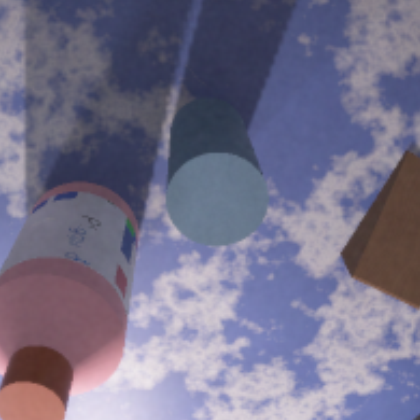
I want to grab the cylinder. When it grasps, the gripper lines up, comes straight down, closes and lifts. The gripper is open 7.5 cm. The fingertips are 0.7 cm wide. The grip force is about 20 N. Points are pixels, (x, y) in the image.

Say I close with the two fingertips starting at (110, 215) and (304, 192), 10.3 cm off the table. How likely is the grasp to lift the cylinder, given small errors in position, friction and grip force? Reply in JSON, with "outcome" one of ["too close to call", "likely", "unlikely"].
{"outcome": "unlikely"}
